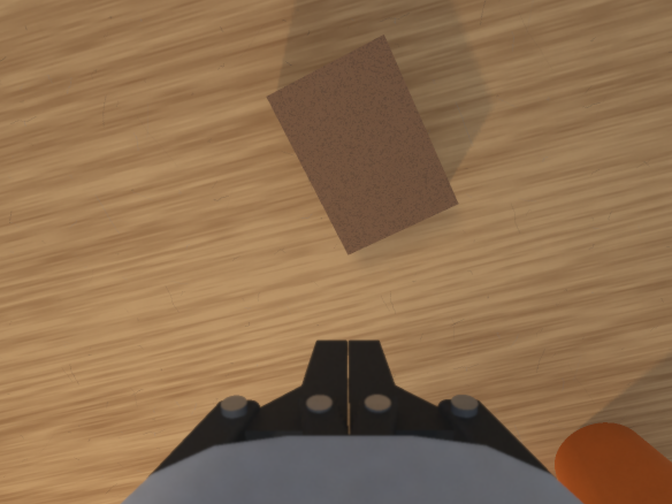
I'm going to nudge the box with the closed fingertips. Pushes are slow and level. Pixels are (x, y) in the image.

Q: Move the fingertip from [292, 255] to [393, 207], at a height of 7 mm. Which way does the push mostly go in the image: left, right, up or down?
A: right

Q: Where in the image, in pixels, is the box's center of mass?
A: [363, 147]

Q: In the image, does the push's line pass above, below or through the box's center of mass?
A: Below it

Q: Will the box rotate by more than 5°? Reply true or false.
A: true
